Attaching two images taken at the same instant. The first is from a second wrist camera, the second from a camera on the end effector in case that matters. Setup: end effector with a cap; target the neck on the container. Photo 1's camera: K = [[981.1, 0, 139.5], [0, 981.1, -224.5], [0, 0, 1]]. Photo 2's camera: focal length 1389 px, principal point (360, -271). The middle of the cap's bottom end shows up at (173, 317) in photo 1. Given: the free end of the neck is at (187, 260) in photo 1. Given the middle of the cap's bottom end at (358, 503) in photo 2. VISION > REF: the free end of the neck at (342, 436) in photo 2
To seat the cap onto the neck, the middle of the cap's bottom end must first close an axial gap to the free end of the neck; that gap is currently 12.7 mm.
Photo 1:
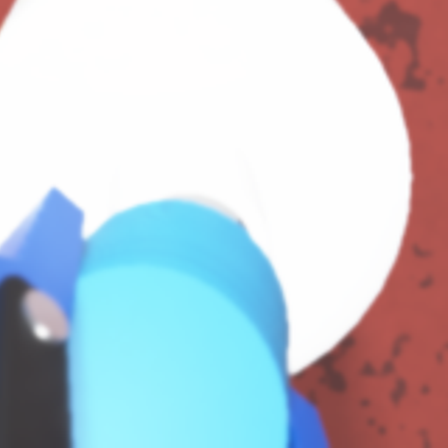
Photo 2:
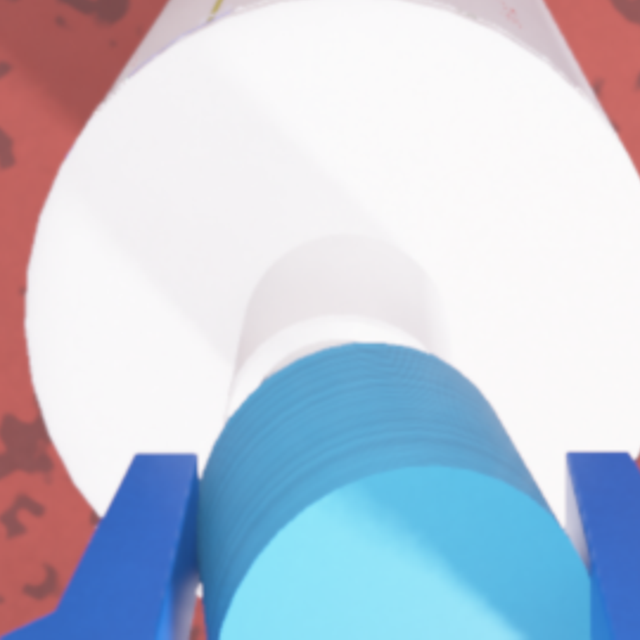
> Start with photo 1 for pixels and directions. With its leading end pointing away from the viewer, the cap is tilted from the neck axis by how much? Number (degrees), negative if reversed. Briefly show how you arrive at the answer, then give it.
Leading end at (173, 317)
10 mm back along its center line: (161, 360)
If it were straight, that would be at (176, 372)
The difference has a component of 11.5 px toward the viewer
At about 9.36 px/mm, that's 11.5 / 9.36 = 1.2 mm
Its tail end leans asin(1.2 / 10) = 7° that way, so its leading end points away from the viewer
Answer: 7

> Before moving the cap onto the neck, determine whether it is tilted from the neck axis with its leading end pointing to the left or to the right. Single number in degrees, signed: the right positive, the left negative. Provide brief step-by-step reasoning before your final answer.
Leading end at (173, 317)
10 mm back along its center line: (161, 360)
If it were straight, that would be at (176, 372)
The difference has a component of 14.4 px to the left
At about 9.51 px/mm, that's 14.4 / 9.51 = 1.5 mm
Its tail end leans asin(1.5 / 10) = 9° that way, so its leading end points to the right
Answer: 9

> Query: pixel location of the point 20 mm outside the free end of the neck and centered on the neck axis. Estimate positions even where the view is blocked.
(194, 356)

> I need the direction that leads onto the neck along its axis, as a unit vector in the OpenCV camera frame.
[0.01, -0.03, 1.00]

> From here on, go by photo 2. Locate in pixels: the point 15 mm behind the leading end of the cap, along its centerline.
(396, 620)

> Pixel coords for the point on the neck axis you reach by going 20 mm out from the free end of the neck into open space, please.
(336, 576)

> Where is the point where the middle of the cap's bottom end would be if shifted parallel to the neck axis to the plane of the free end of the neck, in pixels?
(359, 421)

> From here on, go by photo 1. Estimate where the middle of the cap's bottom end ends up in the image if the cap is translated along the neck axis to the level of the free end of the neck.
(171, 259)
